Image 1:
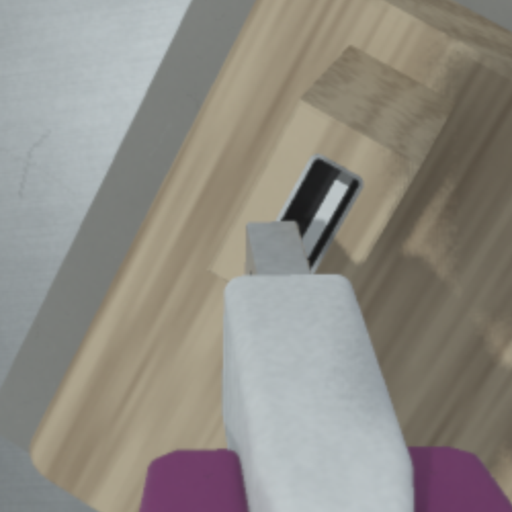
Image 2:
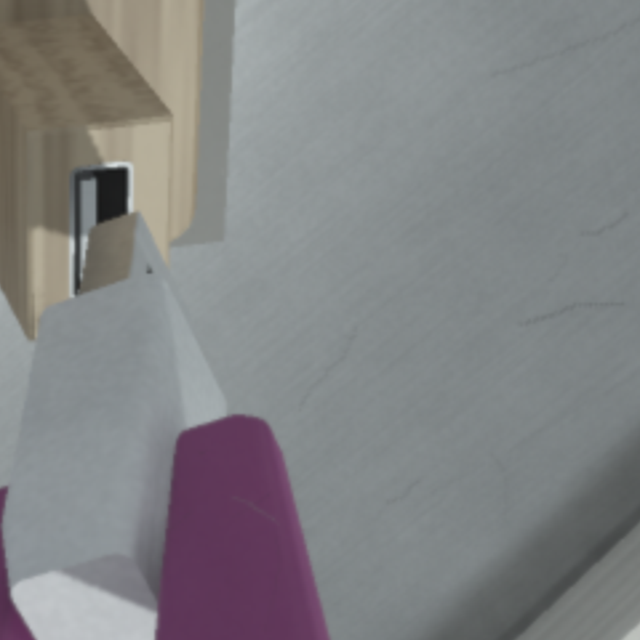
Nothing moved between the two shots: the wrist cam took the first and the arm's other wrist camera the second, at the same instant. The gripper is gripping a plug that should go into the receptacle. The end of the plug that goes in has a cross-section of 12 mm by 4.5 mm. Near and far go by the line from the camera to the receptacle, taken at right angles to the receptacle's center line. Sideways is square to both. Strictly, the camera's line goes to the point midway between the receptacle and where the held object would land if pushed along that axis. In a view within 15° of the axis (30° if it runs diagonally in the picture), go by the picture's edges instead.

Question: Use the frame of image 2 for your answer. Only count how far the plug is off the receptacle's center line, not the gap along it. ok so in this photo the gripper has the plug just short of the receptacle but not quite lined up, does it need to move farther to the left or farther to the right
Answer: farther to the left

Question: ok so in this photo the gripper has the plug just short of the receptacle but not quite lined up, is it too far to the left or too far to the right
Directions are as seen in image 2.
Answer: too far to the right

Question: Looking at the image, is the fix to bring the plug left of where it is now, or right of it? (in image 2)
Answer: The fix is to bring it left.

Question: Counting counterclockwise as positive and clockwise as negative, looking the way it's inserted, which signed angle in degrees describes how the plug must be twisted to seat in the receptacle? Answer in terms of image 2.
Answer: -25°

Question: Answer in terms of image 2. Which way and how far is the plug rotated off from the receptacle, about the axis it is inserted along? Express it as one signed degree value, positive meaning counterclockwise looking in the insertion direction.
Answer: +25°

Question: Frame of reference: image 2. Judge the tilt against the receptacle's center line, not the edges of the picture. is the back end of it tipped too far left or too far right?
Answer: left

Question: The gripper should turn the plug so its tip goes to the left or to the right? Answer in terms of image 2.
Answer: So the tip goes to the left.

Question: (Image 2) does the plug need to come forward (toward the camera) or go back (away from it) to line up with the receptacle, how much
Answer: back, 1.7 mm

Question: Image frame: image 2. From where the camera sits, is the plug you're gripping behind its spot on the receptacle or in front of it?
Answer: In front

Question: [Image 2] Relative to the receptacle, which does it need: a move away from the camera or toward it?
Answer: away
